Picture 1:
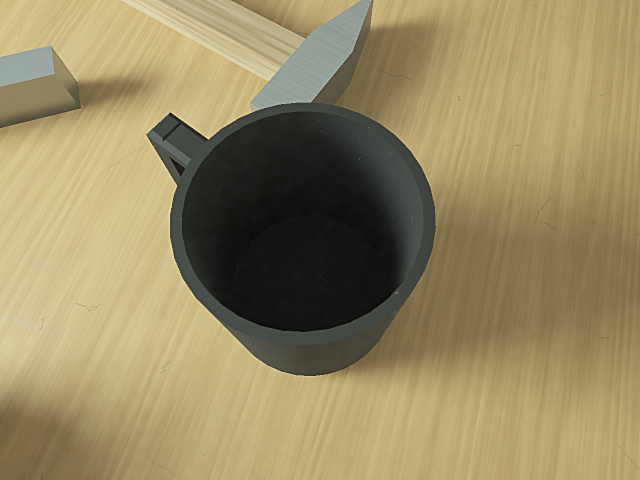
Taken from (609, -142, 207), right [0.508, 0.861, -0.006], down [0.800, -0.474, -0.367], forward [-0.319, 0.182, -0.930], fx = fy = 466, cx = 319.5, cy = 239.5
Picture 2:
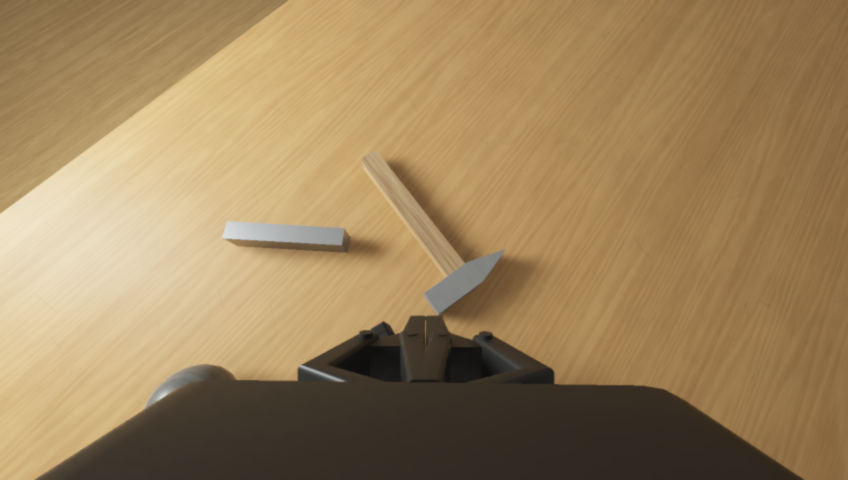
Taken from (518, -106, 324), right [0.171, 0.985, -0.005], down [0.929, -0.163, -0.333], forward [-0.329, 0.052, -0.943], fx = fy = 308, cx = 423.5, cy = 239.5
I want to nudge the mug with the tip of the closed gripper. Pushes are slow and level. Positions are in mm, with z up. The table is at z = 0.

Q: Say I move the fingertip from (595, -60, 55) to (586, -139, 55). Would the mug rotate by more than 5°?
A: Yes
